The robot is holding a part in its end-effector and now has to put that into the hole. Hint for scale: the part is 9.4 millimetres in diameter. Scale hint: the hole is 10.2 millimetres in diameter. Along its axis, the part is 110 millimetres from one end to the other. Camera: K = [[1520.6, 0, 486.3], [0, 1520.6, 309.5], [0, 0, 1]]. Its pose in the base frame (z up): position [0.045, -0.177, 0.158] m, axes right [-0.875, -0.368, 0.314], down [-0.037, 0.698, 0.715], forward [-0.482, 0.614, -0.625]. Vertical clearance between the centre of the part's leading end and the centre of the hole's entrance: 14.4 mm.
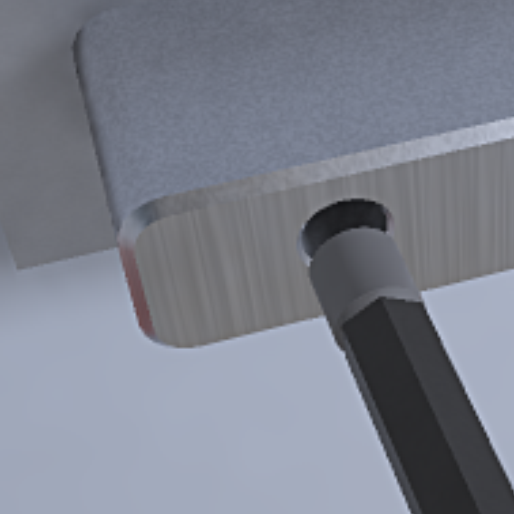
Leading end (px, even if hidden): (350, 257)
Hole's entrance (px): (346, 236)
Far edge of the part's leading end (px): (360, 281)
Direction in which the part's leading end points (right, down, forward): [-0.35, -0.66, 0.66]
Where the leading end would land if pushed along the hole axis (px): (316, 164)
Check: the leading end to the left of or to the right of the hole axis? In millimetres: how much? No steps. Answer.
Left, 0.3 mm
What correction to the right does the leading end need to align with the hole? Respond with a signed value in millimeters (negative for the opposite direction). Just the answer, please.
0.3
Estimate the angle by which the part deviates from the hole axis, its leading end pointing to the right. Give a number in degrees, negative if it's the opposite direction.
-3
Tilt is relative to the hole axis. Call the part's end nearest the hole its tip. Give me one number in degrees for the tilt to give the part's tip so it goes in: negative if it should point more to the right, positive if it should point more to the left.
-3°
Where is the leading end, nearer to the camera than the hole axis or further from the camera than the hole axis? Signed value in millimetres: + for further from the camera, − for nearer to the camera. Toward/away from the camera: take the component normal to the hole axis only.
-12.2
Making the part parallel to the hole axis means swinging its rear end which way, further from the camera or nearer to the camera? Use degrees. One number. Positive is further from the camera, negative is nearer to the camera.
3
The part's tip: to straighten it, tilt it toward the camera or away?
Toward, by 3°.
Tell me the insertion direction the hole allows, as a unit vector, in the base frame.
[0.00, 0.00, -1.00]
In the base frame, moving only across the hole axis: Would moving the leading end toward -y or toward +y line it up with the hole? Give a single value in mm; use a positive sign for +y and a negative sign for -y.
10.1
